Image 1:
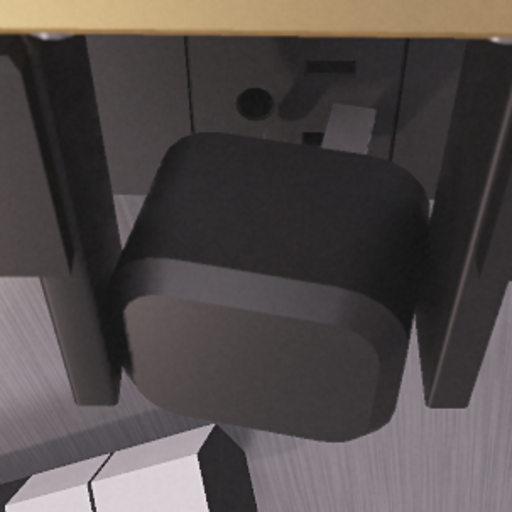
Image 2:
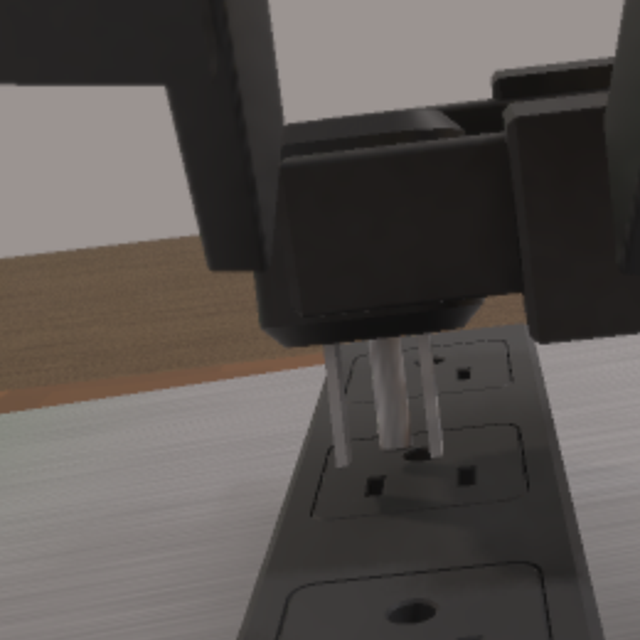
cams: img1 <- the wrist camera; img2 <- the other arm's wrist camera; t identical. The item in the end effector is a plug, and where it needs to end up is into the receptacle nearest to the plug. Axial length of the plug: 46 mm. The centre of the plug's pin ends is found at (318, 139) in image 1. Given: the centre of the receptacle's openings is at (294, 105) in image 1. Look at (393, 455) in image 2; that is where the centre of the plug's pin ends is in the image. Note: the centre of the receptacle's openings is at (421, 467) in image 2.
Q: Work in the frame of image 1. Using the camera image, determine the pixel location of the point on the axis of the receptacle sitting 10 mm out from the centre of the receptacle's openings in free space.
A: (294, 148)

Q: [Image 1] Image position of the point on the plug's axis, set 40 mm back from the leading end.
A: (260, 337)

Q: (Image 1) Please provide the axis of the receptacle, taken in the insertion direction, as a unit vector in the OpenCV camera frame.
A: [0.01, -0.82, 0.57]

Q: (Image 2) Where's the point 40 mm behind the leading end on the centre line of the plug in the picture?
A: (362, 171)

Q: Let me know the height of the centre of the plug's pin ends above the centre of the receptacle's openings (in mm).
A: 3.6 mm

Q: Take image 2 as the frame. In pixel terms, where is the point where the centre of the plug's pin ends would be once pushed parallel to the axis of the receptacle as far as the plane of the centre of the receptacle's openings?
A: (397, 479)

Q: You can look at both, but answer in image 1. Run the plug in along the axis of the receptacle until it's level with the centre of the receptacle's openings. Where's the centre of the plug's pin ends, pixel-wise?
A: (317, 124)

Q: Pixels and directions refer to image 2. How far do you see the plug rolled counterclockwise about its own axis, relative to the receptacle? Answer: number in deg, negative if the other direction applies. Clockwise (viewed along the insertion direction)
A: -0.2

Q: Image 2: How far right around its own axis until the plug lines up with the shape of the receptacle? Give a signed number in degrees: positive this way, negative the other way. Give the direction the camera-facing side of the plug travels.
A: +0.2

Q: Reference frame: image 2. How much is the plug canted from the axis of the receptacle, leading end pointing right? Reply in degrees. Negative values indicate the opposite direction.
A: -1.1

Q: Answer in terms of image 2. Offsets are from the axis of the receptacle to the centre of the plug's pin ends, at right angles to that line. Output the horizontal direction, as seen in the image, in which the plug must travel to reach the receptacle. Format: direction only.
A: right

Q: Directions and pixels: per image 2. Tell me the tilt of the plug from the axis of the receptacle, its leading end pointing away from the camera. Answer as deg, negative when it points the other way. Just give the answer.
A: -11.5

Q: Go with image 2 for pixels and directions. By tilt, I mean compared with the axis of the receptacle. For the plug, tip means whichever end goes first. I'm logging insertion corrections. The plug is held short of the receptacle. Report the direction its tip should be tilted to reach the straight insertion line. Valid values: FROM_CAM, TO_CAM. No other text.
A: FROM_CAM

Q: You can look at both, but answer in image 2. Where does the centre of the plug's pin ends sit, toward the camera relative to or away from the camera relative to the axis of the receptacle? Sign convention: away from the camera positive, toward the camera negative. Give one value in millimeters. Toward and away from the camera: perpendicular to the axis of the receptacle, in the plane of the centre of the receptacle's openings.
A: -3.4

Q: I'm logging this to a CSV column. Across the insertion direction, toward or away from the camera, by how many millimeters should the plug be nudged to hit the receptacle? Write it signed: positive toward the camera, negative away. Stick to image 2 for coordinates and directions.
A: -3.4
